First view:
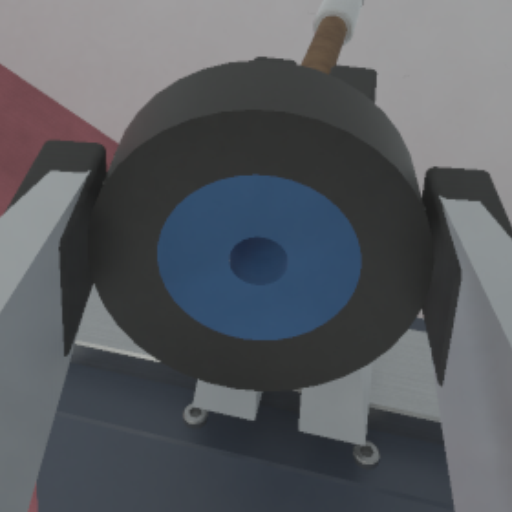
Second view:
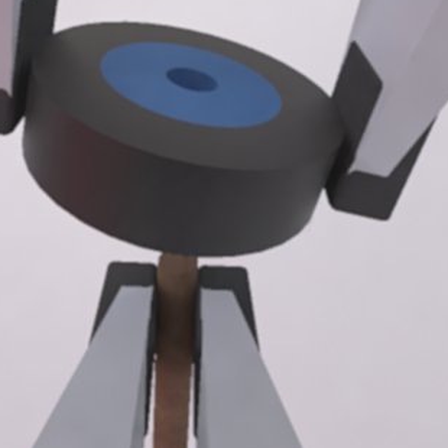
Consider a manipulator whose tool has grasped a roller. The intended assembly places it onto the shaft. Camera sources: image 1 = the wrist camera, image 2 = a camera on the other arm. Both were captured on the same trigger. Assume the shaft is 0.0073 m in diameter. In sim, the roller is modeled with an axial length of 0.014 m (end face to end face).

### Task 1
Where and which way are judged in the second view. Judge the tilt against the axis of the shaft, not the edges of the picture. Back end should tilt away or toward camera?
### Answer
away
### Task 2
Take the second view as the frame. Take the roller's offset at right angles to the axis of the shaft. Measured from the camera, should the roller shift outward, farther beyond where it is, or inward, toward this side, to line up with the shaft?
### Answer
Outward
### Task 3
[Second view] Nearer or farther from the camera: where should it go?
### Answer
farther
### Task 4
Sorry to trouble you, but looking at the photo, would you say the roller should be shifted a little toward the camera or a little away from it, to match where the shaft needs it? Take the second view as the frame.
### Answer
away
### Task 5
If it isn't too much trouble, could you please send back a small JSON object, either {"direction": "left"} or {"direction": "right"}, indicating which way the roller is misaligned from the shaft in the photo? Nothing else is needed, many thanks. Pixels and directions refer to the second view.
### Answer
{"direction": "left"}
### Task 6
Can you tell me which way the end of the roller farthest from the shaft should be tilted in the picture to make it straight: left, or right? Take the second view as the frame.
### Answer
Left
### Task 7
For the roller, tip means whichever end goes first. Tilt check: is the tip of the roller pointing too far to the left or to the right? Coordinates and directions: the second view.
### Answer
left
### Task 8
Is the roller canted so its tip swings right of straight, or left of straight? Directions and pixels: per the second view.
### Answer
Left
